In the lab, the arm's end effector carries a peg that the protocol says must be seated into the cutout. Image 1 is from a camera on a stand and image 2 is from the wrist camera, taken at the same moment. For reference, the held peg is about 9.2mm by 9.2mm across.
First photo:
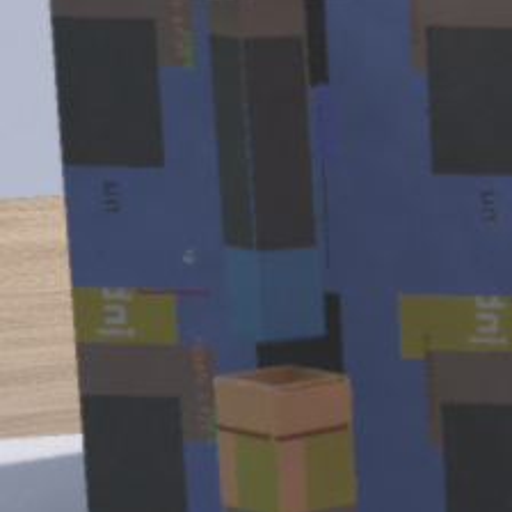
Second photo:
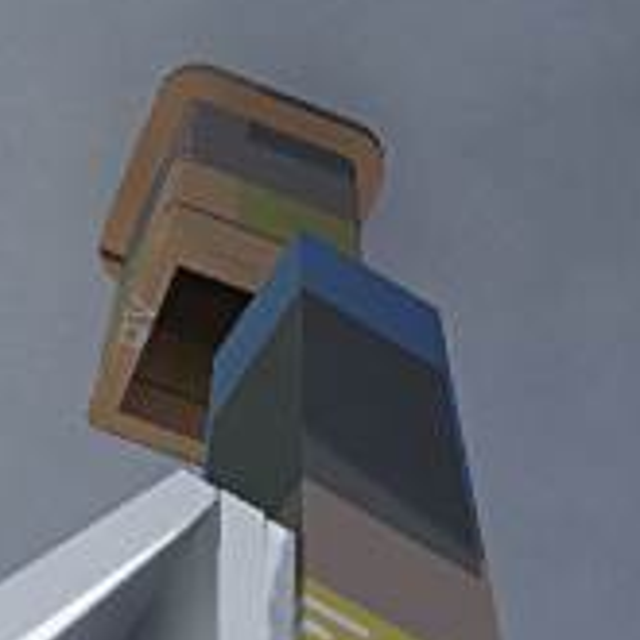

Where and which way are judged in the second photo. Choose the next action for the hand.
Turn the peg 10° anticlockwise, as seen from its rear end. Shift the peg 5.7 mm to the left and 3.9 mm away from the viewer. Then slide it straight in.

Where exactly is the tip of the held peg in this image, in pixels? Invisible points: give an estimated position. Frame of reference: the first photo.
x=277, y=337

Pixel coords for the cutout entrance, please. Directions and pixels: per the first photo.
x=281, y=376

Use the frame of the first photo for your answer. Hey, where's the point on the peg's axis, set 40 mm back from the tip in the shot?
x=257, y=34

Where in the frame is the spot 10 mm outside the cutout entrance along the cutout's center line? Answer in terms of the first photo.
x=277, y=301

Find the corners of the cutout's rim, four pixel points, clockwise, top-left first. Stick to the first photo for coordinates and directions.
x=228, y=376, x=287, y=367, x=335, y=376, x=275, y=386

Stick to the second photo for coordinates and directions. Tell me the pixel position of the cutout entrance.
x=225, y=368

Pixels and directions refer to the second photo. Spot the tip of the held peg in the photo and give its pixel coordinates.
x=326, y=330

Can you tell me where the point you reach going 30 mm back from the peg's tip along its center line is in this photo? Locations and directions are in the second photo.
x=334, y=529

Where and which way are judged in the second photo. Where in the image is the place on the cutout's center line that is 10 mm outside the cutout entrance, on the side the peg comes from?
x=219, y=428

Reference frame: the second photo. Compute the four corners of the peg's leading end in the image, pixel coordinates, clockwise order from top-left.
x=304, y=237, x=424, y=309, x=348, y=422, x=228, y=352

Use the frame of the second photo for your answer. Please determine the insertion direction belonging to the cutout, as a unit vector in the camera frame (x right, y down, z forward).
[-0.06, -0.29, 0.95]

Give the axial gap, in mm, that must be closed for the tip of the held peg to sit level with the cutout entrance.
4.1 mm

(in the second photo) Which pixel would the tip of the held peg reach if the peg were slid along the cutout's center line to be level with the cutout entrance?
x=326, y=308

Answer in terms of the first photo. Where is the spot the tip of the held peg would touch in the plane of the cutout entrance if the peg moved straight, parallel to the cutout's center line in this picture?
x=279, y=367
